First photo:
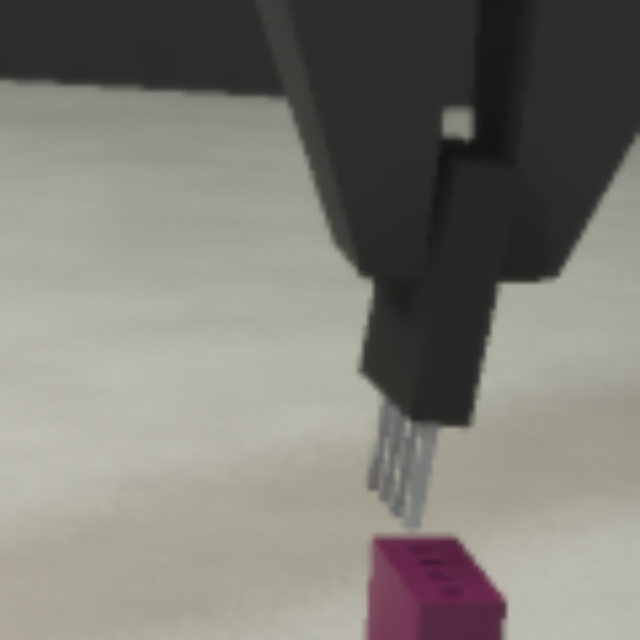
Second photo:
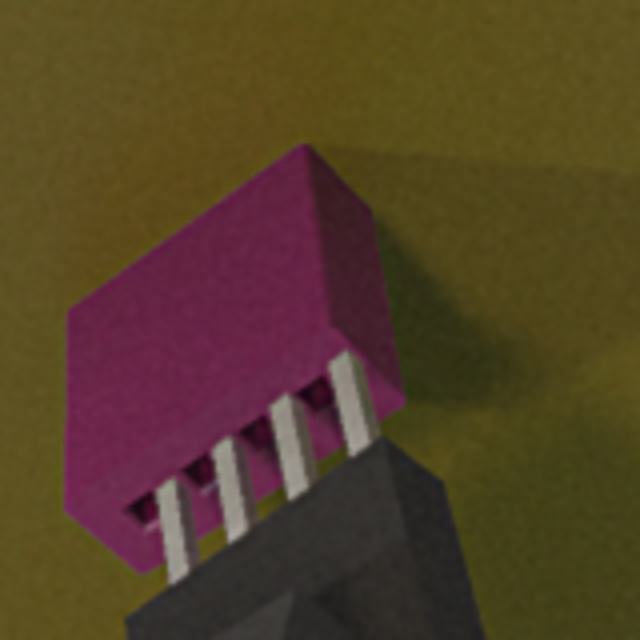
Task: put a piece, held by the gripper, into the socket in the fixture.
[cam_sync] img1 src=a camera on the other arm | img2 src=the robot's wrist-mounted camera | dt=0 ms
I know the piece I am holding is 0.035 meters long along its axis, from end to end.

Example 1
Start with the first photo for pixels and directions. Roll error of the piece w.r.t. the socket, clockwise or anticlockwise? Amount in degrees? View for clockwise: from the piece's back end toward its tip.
3° anticlockwise
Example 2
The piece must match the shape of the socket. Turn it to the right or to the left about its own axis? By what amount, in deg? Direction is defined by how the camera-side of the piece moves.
3° left
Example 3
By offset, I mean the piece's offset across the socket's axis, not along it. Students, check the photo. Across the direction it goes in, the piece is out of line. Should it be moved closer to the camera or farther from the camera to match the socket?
Closer
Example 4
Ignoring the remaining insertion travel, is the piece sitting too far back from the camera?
Yes.
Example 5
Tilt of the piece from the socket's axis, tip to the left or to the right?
left
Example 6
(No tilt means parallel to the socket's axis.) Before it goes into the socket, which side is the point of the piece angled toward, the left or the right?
It's angled toward the left.
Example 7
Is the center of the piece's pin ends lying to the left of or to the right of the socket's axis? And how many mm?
4.9 mm left
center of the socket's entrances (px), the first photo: (436, 567)
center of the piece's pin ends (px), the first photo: (391, 507)
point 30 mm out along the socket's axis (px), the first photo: (459, 260)
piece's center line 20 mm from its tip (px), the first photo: (430, 308)
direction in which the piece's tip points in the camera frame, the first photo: [-0.15, 0.94, 0.31]
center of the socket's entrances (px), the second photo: (232, 455)
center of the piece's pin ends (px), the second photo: (257, 427)
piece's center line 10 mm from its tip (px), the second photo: (279, 537)
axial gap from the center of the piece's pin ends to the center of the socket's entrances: 4.7 mm
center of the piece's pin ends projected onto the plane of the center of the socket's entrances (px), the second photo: (253, 383)
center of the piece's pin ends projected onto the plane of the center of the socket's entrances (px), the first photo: (388, 553)
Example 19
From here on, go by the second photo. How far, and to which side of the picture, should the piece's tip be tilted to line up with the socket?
4° to the right
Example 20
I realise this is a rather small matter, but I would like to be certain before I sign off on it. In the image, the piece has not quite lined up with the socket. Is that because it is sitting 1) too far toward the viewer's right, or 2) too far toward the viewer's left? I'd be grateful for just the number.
1
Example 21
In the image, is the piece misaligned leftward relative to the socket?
No
